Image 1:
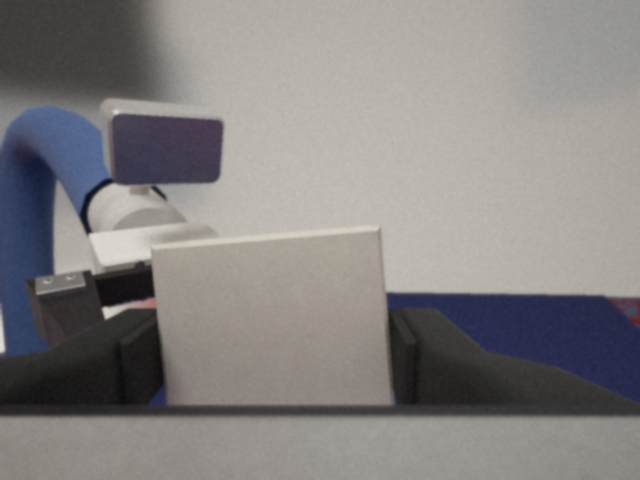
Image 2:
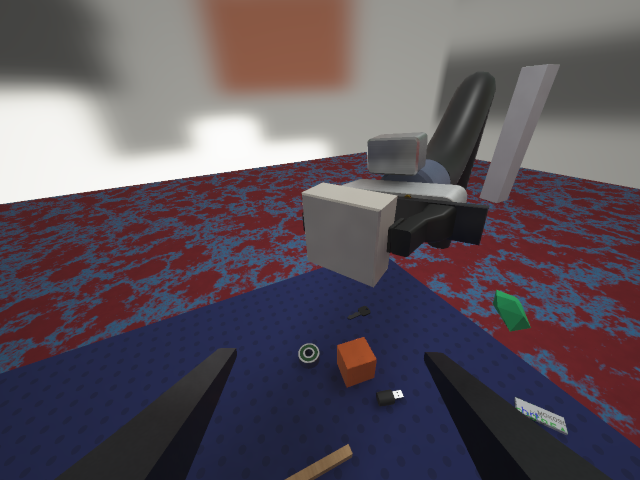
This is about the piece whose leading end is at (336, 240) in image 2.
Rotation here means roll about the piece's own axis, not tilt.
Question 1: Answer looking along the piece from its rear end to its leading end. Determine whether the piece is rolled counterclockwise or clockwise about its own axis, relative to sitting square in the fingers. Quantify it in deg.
5 degrees counterclockwise

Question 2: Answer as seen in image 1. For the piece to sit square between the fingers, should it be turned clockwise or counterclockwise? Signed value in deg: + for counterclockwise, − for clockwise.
-5

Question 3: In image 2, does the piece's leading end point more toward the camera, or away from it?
toward
